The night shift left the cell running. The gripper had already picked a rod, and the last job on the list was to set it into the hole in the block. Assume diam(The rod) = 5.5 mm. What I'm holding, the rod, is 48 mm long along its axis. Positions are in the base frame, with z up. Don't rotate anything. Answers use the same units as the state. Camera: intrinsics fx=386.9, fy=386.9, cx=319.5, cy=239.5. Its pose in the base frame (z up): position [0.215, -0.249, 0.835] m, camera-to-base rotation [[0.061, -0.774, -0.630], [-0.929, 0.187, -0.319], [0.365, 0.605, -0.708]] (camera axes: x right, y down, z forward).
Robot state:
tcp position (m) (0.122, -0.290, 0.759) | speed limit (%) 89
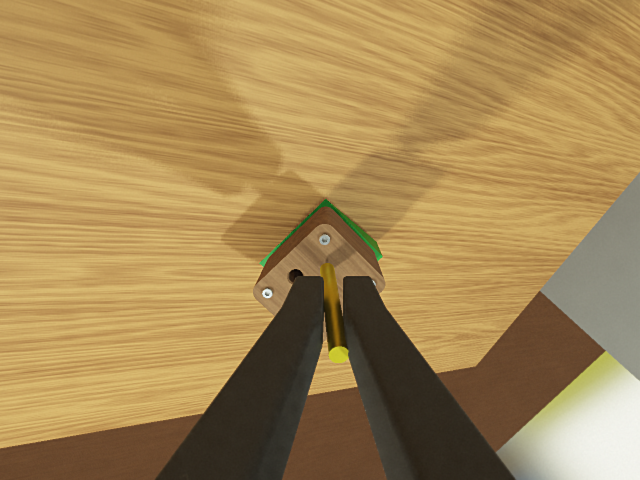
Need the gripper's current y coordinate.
-0.290 m
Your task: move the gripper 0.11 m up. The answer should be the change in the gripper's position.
(0.000, 0.000, 0.110)
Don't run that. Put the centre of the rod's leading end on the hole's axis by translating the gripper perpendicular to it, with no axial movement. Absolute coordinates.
(0.117, -0.278, 0.756)
